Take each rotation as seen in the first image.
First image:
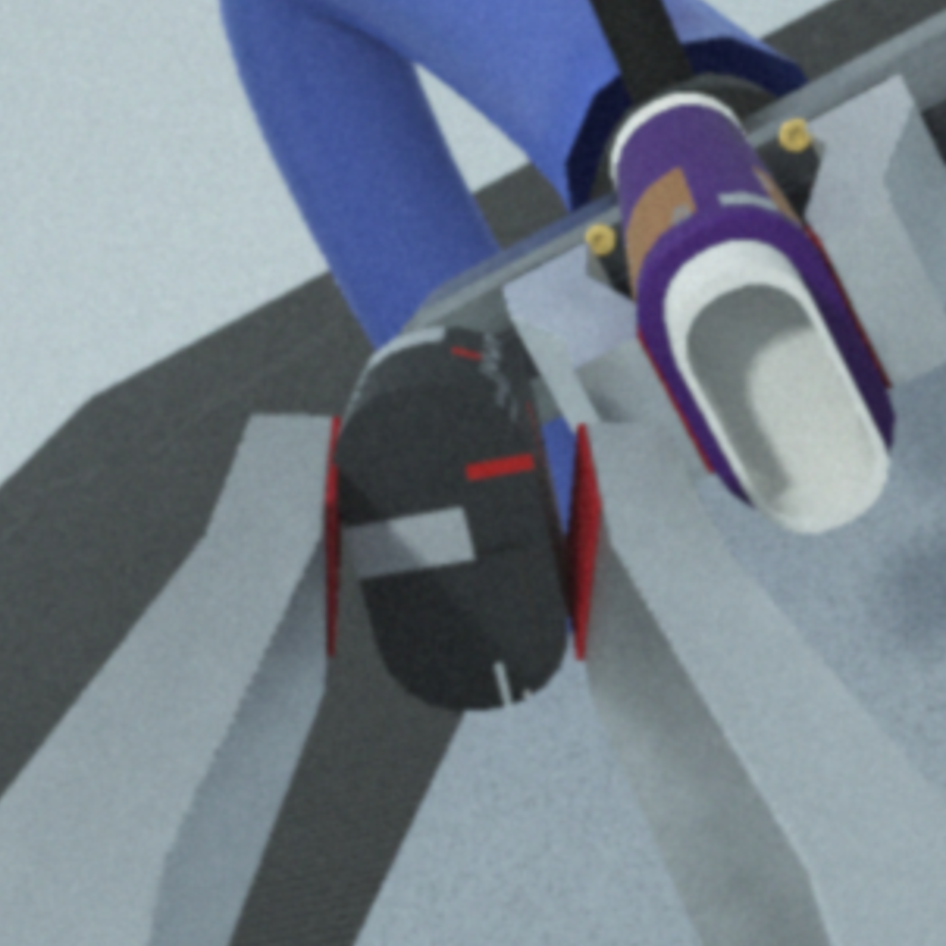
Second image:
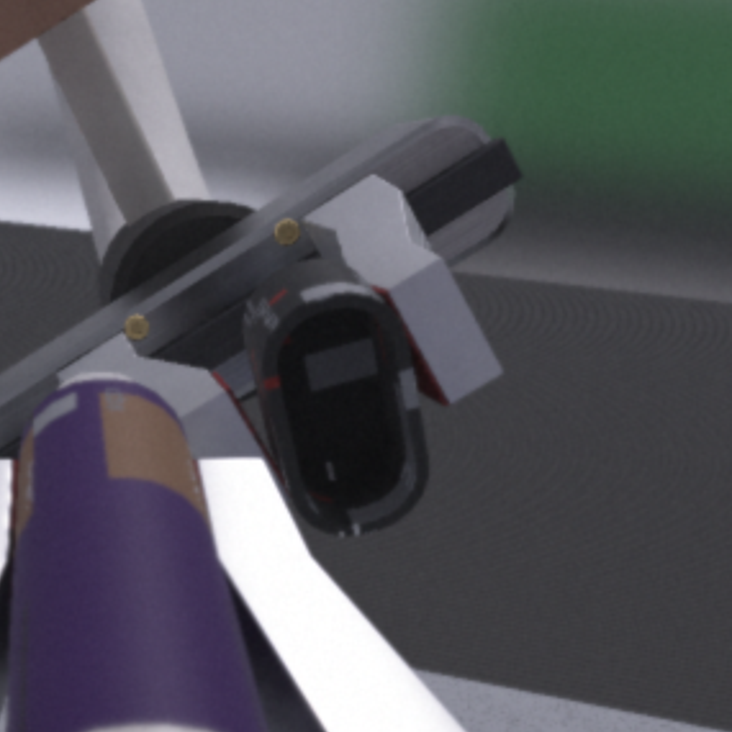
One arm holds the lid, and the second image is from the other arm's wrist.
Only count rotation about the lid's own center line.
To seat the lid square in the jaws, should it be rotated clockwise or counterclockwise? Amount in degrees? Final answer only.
15 deg clockwise
